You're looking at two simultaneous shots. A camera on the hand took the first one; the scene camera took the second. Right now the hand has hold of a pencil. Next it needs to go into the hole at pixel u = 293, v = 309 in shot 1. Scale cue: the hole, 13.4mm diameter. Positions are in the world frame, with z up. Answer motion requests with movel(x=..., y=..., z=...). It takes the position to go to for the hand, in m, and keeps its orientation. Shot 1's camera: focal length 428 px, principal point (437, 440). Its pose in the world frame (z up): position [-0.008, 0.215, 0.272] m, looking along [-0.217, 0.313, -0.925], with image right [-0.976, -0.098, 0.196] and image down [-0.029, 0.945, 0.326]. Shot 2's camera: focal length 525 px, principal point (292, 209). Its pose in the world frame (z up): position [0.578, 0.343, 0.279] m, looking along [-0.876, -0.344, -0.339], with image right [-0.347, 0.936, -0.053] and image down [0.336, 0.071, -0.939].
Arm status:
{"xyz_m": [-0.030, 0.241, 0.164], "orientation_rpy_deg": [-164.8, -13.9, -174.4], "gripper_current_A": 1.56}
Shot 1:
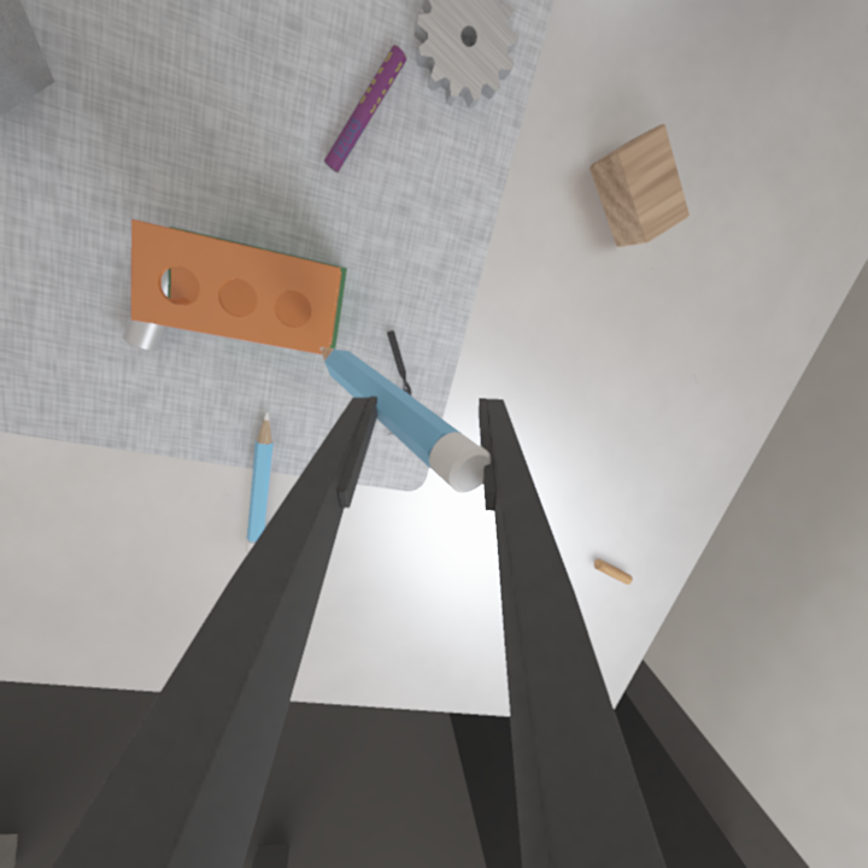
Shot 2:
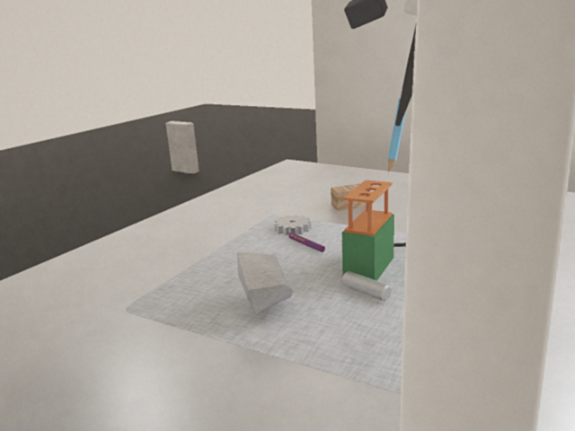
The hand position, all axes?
[-0.030, 0.241, 0.164]

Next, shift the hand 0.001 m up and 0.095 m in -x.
movel(x=-0.125, y=0.241, z=0.165)
